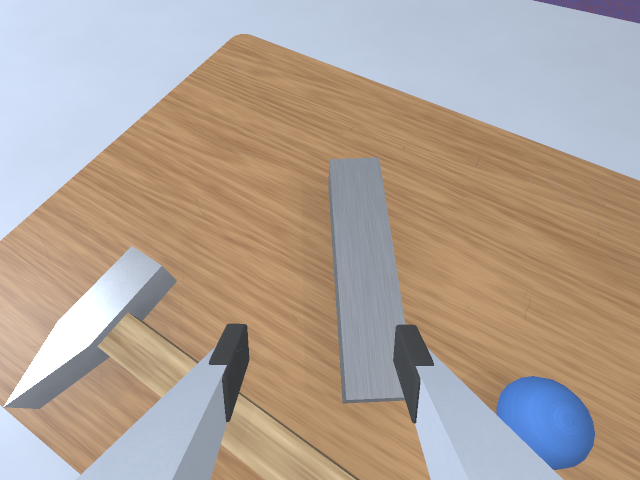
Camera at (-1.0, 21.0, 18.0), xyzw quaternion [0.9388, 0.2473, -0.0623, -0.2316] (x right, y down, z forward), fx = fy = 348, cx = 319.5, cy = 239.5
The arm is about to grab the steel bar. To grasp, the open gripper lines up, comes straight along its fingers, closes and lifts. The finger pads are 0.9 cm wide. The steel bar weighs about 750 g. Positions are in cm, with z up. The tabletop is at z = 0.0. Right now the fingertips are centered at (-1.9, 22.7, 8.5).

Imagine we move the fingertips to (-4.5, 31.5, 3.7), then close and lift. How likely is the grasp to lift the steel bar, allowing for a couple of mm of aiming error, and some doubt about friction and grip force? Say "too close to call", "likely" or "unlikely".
unlikely
